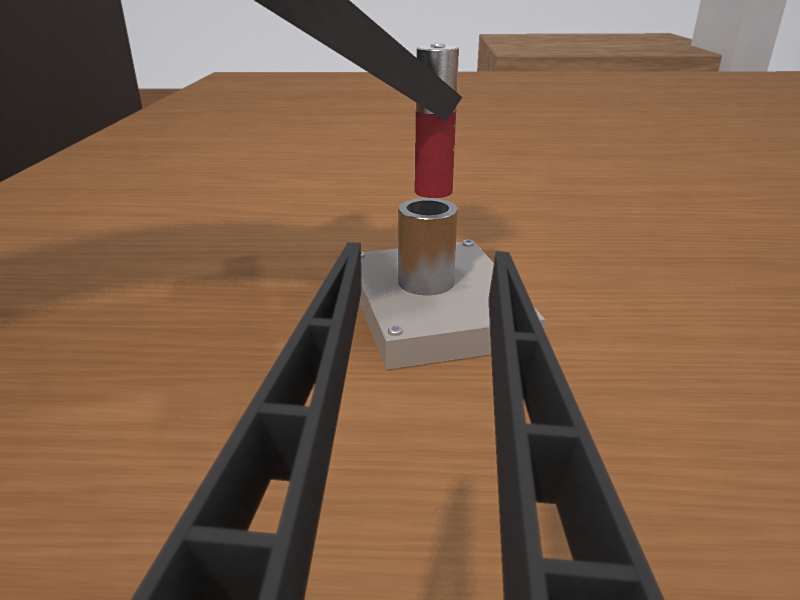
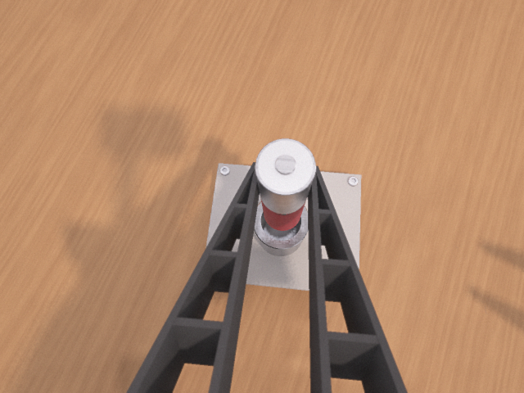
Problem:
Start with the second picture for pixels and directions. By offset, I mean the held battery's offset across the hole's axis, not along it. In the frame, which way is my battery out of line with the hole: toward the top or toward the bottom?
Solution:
top
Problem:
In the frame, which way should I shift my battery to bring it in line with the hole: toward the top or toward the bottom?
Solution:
bottom
